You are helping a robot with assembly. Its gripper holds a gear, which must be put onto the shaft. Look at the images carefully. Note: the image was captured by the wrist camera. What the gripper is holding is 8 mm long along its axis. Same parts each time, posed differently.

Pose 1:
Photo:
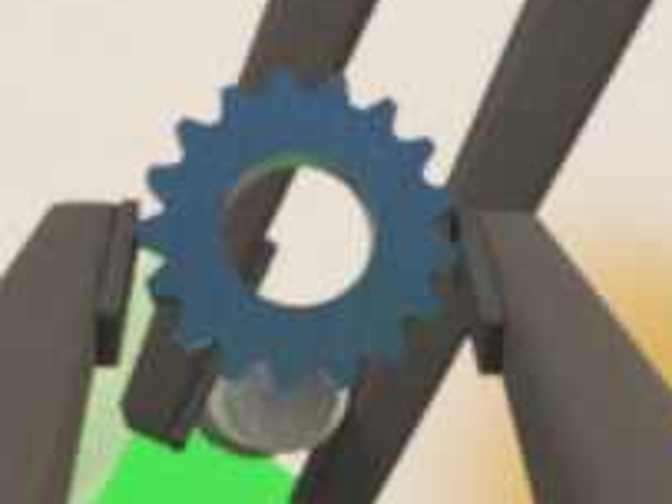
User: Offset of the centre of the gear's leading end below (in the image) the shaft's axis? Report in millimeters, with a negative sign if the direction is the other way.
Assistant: -14
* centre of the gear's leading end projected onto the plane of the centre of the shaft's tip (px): (287, 250)
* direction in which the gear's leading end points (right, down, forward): [-0.06, 0.25, 0.97]
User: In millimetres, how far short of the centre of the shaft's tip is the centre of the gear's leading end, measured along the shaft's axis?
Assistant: Unclear from nearly end-on: probably 1 to 21 mm. A side view would settle it.

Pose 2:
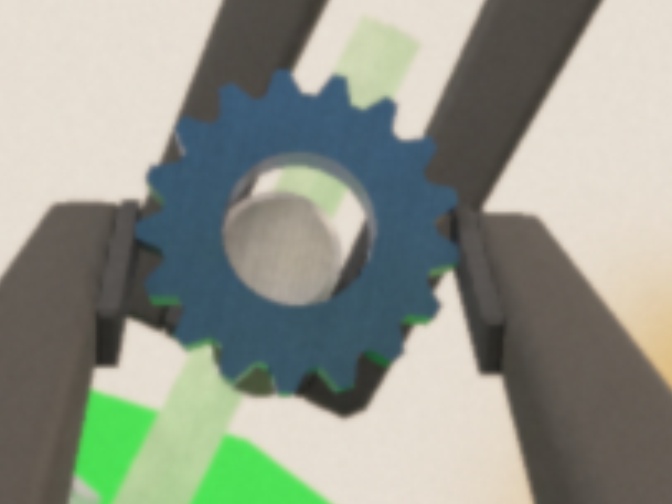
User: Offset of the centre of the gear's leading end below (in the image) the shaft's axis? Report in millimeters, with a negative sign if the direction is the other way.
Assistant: -1
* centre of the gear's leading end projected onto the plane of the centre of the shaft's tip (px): (295, 241)
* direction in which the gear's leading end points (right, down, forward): [-0.06, 0.25, 0.97]
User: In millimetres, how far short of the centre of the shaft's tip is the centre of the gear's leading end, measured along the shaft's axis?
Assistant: Unclear from nearly end-on: probably 0 to 10 mm. A side view would settle it.

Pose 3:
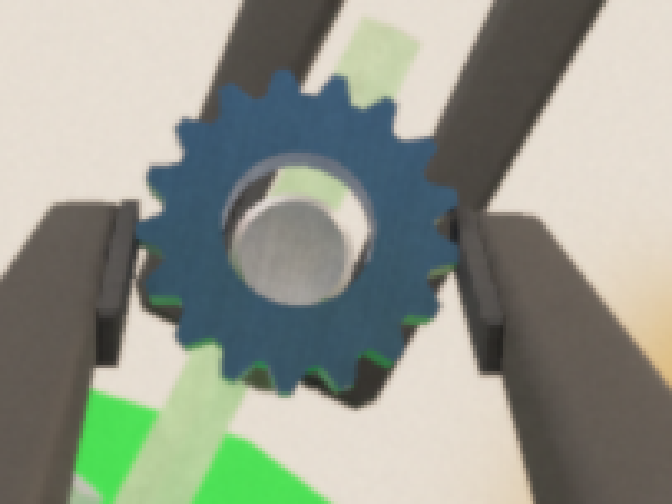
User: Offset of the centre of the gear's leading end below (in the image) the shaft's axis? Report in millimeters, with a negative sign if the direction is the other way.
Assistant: 0
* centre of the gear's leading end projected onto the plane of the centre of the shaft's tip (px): (292, 253)
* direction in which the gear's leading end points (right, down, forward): [-0.06, 0.25, 0.97]
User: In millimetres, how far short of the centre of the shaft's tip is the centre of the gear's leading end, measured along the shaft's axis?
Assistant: Unclear from nearly end-on: probably 1 to 20 mm. A side view would settle it.

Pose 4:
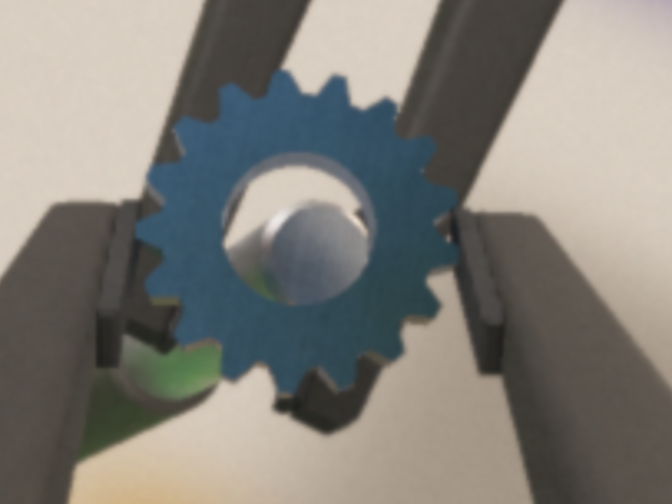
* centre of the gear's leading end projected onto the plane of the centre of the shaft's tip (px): (272, 254)
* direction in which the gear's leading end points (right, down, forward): [-0.06, 0.25, 0.97]
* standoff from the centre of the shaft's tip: 7 mm

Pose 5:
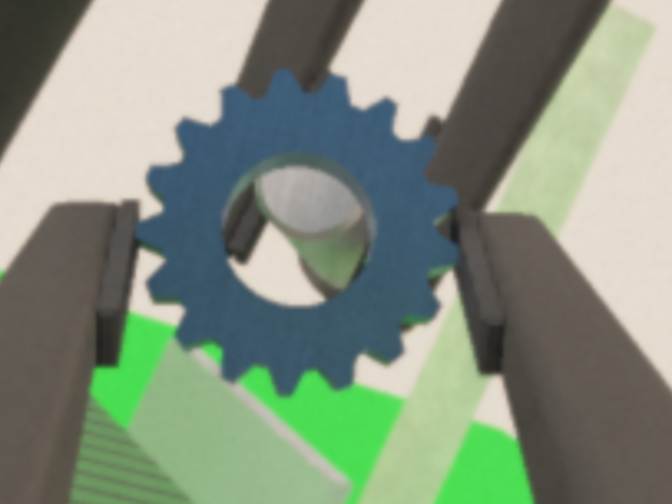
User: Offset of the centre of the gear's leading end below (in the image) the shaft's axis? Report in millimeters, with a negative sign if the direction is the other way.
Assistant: 9
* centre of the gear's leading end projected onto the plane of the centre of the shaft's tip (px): (316, 262)
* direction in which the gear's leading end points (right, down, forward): [-0.06, 0.25, 0.97]
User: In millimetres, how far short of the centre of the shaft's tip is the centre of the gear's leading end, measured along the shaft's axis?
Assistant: Unclear from nearly end-on: probably 9 to 29 mm. A side view would settle it.

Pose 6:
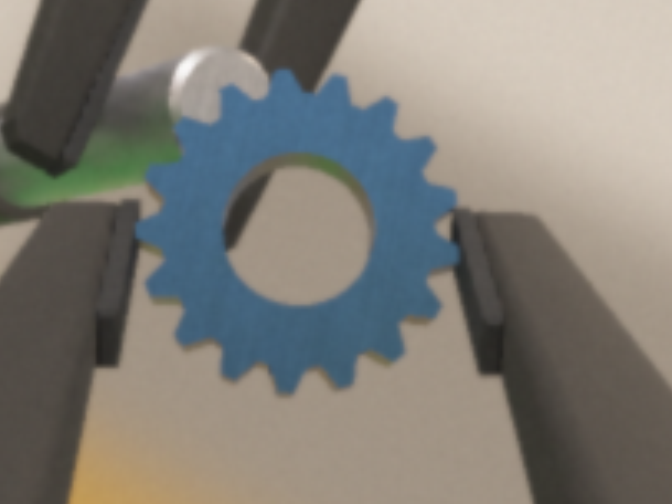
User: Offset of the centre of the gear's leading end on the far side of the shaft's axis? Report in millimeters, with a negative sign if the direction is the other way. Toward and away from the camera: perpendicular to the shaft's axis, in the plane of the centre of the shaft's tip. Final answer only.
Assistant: -4
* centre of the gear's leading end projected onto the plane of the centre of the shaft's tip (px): (224, 248)
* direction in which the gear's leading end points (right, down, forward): [-0.06, 0.25, 0.97]
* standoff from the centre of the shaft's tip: 15 mm

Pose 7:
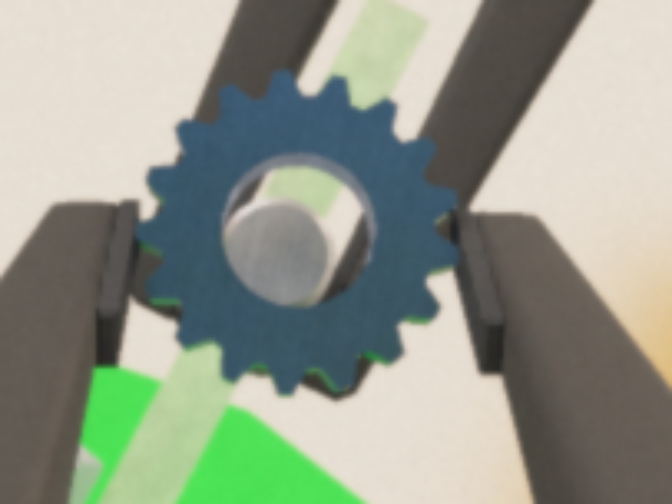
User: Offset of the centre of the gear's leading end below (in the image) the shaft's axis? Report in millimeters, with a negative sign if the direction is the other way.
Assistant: 1
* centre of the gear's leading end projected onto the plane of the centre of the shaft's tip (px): (290, 261)
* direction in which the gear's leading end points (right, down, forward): [-0.06, 0.23, 0.97]
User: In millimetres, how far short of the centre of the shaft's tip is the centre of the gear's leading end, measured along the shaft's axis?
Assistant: Unclear from nearly end-on: probably 10 to 30 mm. A side view would settle it.

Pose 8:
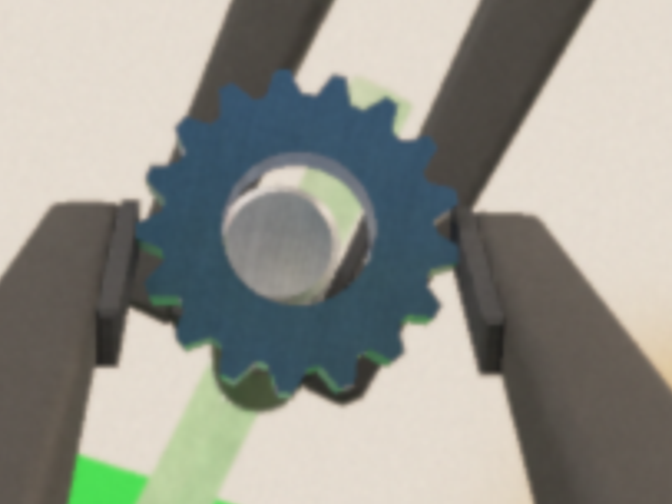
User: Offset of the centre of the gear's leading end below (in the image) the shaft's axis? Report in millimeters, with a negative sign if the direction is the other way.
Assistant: 2
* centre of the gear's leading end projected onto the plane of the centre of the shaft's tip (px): (292, 258)
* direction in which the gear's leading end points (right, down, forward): [-0.06, 0.25, 0.97]
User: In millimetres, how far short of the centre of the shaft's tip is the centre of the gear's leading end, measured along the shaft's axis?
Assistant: Unclear from nearly end-on: probably 2 to 21 mm. A side view would settle it.
